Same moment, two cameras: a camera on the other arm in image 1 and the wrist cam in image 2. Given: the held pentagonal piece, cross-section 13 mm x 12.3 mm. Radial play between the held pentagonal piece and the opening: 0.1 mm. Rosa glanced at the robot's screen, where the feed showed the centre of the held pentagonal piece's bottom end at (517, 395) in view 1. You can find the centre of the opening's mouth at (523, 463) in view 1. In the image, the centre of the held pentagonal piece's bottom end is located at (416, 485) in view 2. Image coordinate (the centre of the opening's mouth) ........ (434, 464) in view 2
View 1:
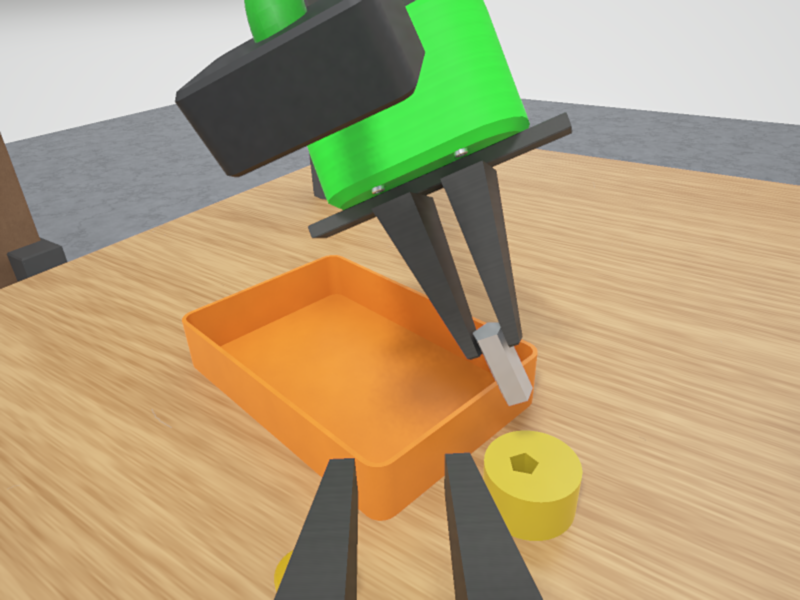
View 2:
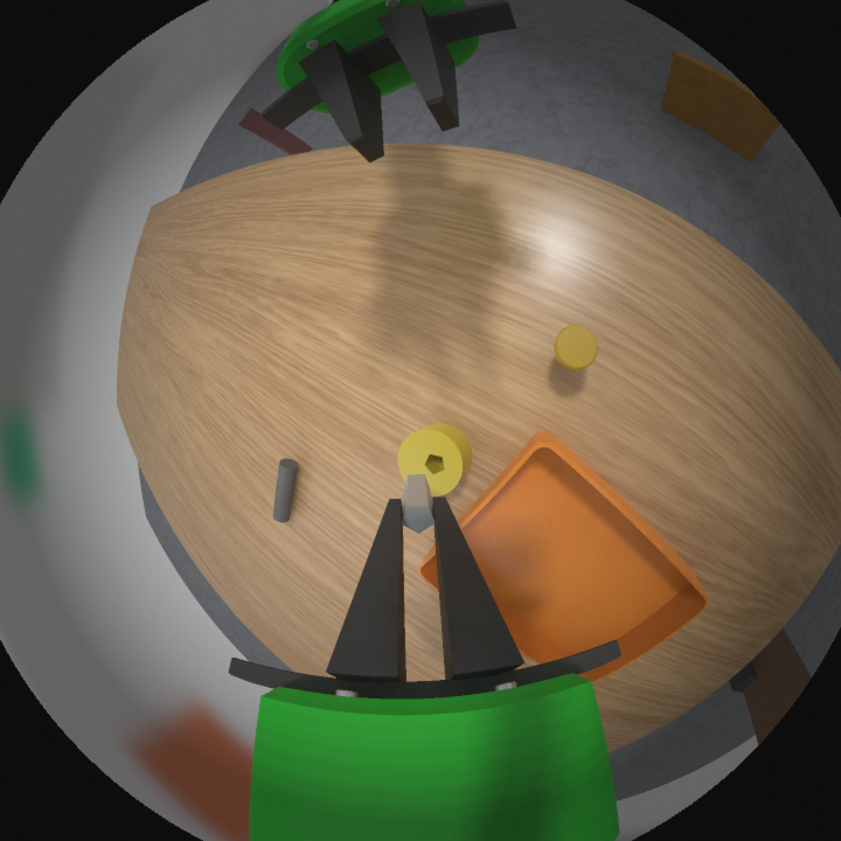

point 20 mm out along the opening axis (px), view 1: (527, 429)
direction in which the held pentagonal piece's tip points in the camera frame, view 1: [0.43, 0.83, 0.35]
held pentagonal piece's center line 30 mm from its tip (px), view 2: (417, 514)
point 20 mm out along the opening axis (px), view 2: (422, 473)
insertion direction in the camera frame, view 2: [0.40, -0.13, 0.91]
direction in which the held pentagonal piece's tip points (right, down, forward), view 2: [-0.02, -0.19, 0.98]
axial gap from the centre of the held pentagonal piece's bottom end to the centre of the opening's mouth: 3.9 cm
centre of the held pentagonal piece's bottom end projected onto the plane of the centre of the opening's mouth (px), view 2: (443, 463)
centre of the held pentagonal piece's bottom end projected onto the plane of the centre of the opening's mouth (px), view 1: (511, 463)
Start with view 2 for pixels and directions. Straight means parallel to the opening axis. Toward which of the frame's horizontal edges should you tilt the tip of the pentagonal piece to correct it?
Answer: Toward the bottom edge
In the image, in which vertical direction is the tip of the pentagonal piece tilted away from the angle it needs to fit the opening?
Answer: Up
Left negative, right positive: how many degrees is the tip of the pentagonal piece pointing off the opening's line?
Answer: -25°
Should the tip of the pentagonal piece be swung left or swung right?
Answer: It should be swung right.
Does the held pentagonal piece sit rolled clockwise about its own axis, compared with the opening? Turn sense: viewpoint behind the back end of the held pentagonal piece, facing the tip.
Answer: no
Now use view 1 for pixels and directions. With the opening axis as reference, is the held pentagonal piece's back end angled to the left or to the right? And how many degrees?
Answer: left, 25°
